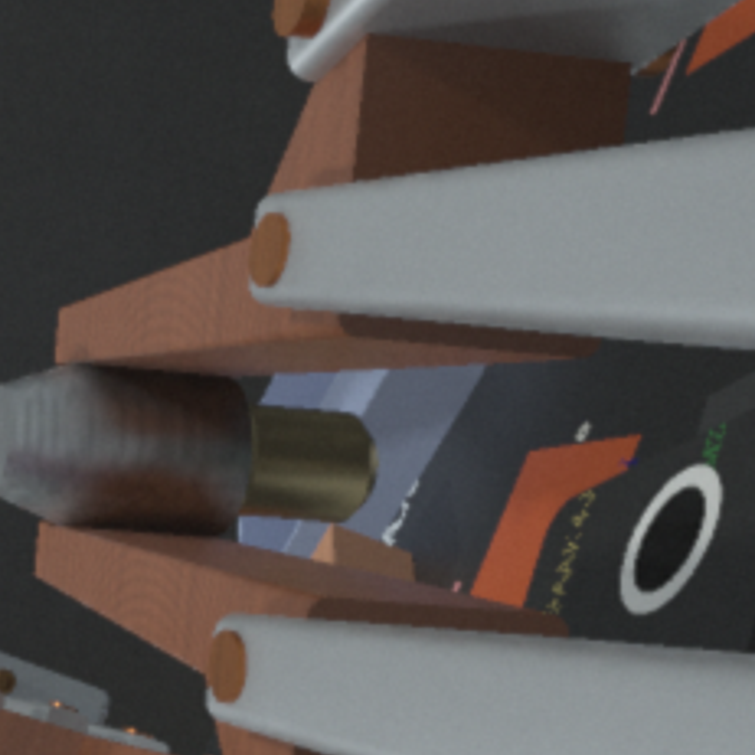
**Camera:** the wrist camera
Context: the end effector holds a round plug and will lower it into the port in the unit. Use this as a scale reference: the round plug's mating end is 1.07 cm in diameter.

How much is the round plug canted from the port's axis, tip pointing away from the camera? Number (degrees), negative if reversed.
16

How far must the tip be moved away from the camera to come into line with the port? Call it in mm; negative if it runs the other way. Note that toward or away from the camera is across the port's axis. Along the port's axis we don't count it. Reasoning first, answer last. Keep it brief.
Tip at [358, 469], port at [669, 539]
Gap along the axis ≈ 28.6 mm
Pushed straight in, it lands at [656, 583]
Its miss has a component of 8.6 px toward the camera
Scale that way ≈ 4.8 px/mm
Offset = 8.6 / 4.8 = 1.8 mm
=> 1.8

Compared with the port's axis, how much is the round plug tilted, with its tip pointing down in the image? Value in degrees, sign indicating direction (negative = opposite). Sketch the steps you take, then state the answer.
Tip at [358, 469]
30 mm back along its center line: [52, 443]
If it were straight, that would be at [61, 355]
The difference has a component of 81.7 px down in the image
At about 10.5 px/mm, that's 81.7 / 10.5 = 7.8 mm
Its back end leans asin(7.8 / 30) = 15° that way, so its tip points up in the image
=> -15

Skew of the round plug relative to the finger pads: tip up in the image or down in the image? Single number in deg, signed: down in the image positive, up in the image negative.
0
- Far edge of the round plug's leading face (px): [339, 464]
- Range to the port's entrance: 16.2 cm
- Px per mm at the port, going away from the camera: 4.8
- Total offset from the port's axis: 4.6 mm
